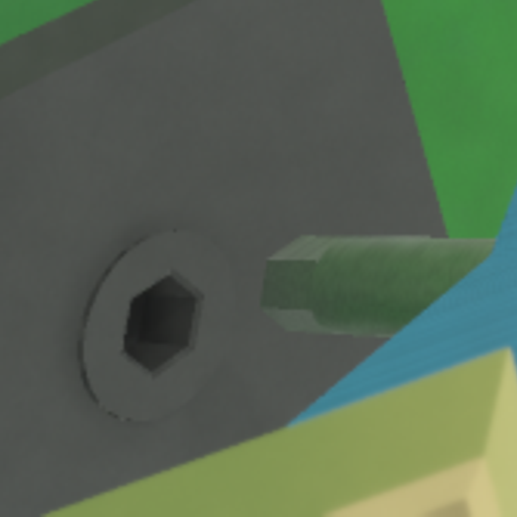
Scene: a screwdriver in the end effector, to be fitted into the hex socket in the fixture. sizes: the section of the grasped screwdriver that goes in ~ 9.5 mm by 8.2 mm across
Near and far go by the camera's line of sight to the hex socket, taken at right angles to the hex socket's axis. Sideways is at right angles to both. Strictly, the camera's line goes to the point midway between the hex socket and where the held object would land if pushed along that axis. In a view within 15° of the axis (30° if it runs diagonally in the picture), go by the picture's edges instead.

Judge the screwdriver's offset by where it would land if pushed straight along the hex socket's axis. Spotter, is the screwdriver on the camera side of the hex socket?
No

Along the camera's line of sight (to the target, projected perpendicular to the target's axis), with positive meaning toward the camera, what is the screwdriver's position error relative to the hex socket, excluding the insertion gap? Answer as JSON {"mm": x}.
{"mm": -2.6}

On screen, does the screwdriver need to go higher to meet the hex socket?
No
